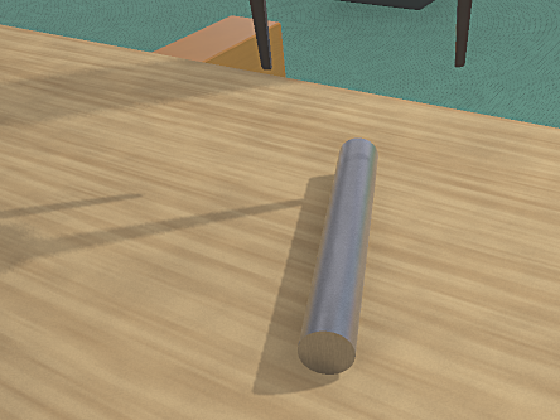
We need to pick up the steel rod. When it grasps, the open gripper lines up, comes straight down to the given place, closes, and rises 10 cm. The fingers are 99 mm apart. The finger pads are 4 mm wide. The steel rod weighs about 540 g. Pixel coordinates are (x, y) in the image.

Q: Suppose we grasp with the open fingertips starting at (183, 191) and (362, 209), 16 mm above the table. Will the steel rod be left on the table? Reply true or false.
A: true
